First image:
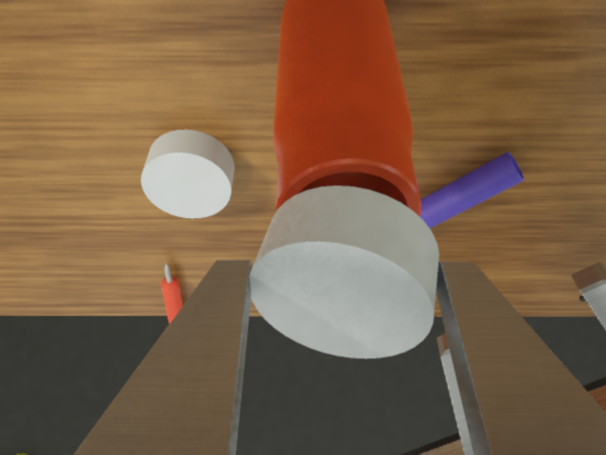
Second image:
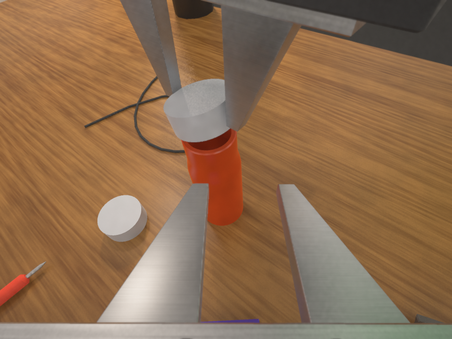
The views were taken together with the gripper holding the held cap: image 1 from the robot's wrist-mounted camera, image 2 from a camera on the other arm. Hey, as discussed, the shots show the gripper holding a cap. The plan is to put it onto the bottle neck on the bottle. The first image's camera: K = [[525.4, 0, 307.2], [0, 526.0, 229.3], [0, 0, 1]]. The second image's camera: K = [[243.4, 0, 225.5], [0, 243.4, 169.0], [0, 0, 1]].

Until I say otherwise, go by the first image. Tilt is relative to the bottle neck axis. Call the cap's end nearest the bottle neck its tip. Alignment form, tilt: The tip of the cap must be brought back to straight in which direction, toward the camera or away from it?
The tip must be brought back 2° toward the camera.

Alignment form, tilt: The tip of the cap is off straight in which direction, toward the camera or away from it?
The tip is off straight by 2° away from the camera.

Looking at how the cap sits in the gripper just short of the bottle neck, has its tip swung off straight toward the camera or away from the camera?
Its tip has swung 2° away from the camera.

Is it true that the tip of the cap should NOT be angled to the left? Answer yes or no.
no

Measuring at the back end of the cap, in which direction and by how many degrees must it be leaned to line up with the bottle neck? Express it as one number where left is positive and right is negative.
-13°

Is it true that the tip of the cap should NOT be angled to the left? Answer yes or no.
no
